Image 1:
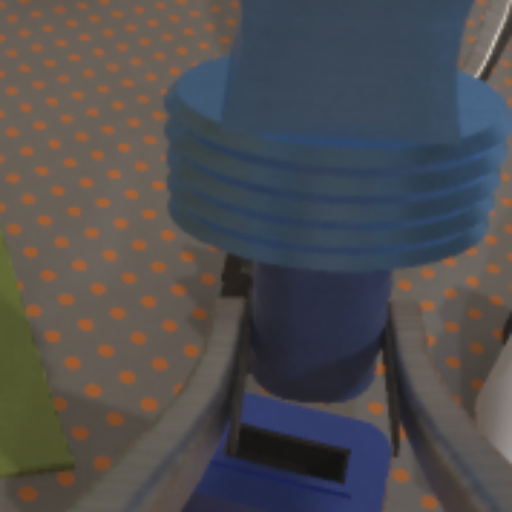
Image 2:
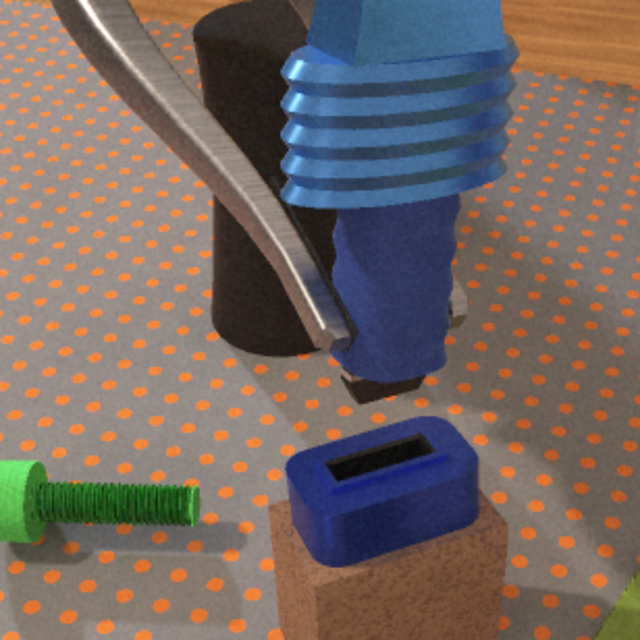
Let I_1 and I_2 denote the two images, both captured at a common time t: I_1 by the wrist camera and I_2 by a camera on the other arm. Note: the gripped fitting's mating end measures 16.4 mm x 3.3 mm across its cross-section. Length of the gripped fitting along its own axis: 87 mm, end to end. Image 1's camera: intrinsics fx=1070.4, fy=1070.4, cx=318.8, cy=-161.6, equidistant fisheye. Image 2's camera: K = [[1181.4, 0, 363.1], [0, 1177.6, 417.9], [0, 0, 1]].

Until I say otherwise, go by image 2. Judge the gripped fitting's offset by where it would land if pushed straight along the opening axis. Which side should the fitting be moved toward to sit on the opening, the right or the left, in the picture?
left

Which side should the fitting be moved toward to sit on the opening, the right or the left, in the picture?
left

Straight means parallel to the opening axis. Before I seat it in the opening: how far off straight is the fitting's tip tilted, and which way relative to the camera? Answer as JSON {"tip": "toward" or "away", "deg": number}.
{"tip": "toward", "deg": 3}

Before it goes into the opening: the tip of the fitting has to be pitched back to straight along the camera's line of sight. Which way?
Away from the lens

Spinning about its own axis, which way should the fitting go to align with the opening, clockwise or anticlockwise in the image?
It should go clockwise.

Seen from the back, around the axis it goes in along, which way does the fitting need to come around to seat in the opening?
Clockwise

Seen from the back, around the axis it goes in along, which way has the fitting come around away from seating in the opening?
Counterclockwise

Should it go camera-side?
No.

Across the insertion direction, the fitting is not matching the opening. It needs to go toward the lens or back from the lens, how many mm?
Back from the lens, 4 mm.

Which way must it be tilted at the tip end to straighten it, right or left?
right

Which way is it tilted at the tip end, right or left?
left
